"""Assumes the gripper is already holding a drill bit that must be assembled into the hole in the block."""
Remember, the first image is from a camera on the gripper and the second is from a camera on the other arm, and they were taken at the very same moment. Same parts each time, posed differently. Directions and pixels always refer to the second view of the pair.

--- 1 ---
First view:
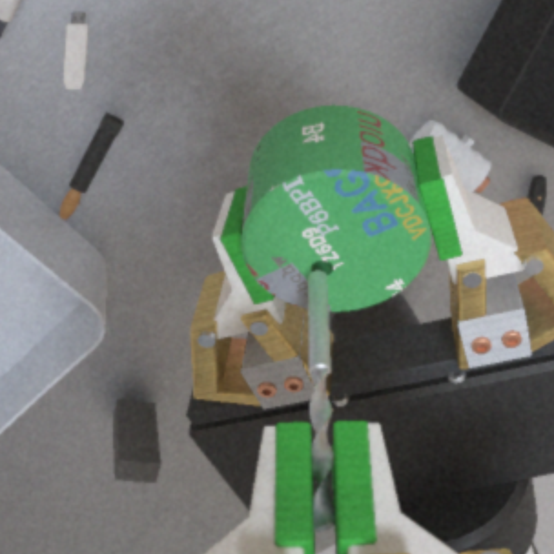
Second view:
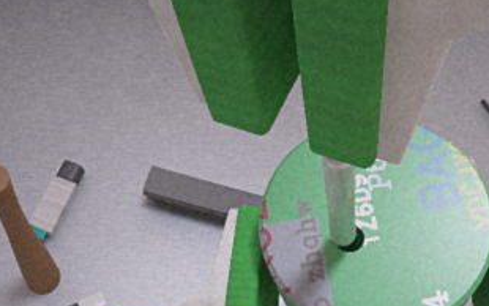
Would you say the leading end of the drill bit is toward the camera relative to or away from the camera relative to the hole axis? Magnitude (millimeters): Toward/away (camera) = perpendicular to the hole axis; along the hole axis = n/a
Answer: 0.1 mm toward

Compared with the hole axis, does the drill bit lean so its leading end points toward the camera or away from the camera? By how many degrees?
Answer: 0°

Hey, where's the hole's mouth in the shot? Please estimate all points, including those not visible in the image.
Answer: [349, 238]

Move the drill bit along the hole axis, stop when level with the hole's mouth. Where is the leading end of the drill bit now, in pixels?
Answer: [343, 238]

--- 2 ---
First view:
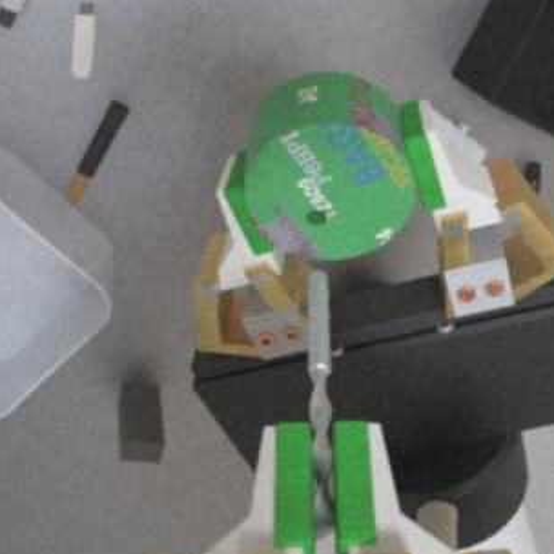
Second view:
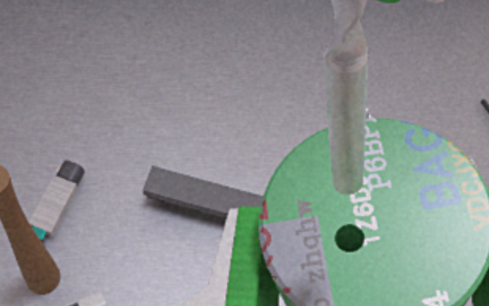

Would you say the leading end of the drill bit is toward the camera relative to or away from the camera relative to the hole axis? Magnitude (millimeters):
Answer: 0.0 mm

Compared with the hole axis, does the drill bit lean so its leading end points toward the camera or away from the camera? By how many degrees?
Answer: 0°

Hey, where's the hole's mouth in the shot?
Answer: [349, 238]

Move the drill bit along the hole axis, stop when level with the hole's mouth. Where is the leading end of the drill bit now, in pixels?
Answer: [349, 238]

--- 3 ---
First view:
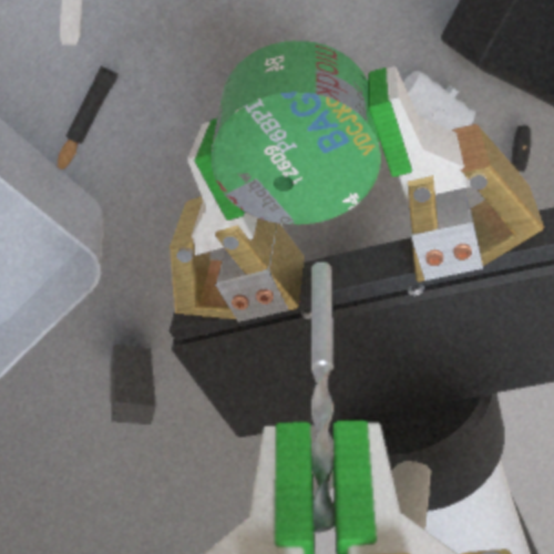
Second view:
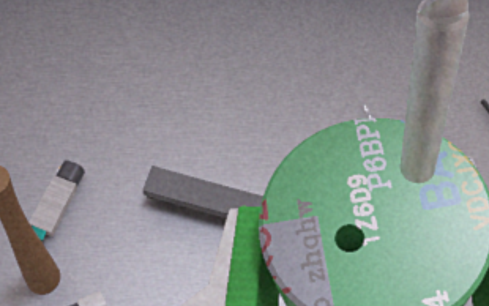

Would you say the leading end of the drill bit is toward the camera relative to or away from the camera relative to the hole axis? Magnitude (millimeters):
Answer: 2.0 mm toward

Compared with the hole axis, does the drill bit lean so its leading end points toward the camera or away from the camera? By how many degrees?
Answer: 0°

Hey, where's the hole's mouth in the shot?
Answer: [349, 238]

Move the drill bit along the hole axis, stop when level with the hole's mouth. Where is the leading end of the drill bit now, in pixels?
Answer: [400, 253]

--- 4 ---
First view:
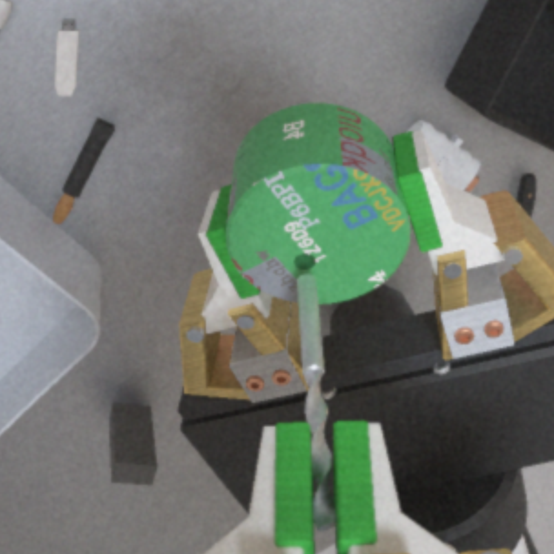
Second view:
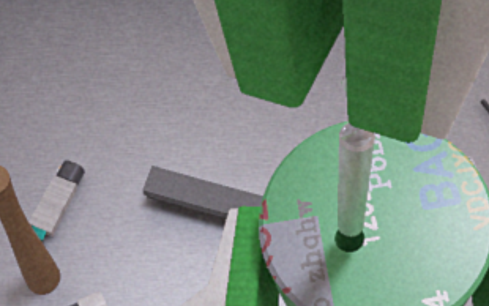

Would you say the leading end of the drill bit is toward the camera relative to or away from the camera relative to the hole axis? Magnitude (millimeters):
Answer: 0.1 mm toward

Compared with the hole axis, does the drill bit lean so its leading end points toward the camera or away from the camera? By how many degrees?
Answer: 0°

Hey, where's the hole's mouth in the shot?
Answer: [349, 238]

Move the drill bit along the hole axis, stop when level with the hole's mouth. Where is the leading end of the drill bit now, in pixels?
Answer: [351, 238]
